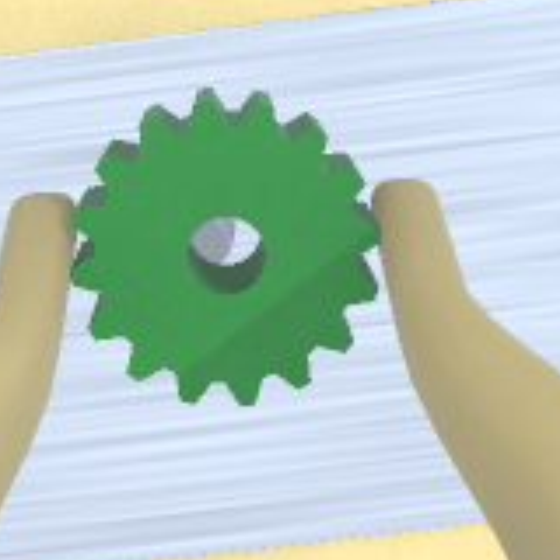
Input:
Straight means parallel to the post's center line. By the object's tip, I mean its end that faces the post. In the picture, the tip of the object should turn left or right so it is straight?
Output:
right

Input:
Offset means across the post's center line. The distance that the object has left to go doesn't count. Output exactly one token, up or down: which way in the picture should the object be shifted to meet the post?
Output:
down

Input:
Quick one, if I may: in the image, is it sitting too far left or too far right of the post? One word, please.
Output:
right
